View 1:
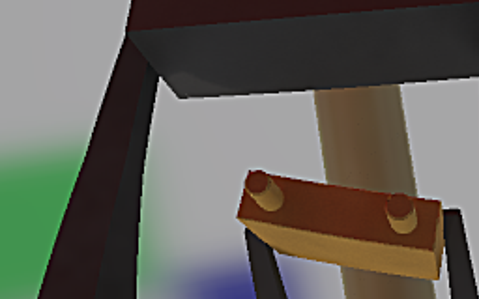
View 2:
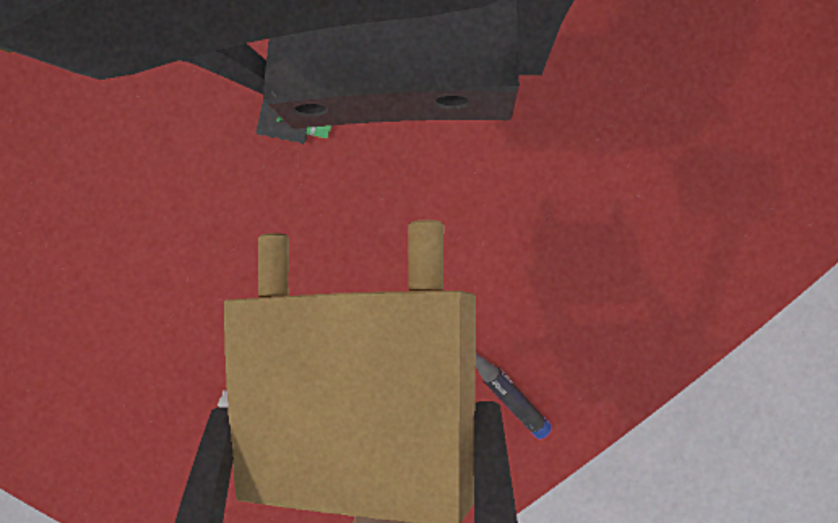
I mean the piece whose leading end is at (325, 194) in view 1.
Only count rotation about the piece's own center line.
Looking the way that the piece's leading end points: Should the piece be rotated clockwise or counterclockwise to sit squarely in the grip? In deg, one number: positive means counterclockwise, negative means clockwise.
-13
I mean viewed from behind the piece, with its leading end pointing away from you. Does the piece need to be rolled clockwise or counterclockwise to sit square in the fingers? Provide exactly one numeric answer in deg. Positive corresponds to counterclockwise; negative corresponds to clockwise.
-13
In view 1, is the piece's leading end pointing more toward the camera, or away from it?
toward
